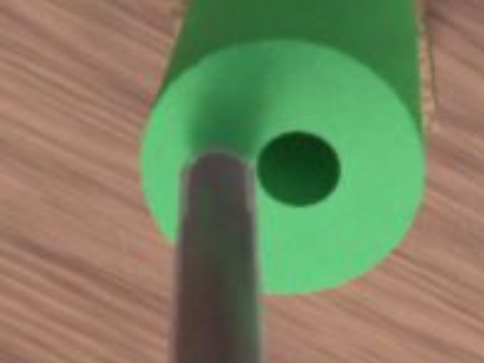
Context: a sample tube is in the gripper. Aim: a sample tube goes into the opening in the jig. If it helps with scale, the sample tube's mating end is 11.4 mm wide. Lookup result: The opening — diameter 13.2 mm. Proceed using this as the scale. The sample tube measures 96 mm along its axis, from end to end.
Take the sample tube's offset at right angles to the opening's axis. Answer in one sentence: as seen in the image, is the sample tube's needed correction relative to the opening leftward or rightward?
Its needed correction is rightward.
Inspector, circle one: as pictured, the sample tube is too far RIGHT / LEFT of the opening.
Left
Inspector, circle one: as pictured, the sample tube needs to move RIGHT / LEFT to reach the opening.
Right
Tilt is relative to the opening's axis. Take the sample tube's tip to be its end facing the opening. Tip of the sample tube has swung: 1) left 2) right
1
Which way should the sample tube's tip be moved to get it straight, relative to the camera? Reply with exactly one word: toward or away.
toward
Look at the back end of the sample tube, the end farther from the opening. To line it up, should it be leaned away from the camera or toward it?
Away
